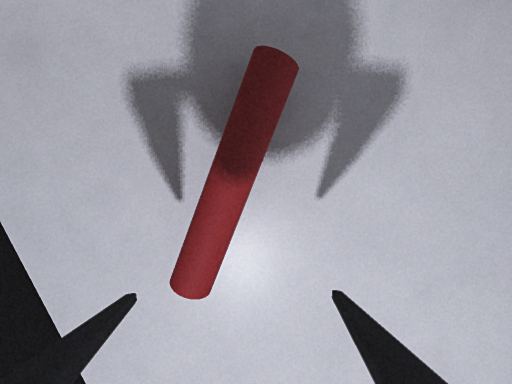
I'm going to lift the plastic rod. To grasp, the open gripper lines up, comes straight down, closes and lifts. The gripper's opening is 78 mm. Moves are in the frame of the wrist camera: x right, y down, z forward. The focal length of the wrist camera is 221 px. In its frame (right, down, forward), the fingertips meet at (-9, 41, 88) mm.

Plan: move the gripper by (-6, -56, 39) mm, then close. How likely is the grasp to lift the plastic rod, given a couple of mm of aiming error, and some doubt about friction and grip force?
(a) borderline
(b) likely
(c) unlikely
b
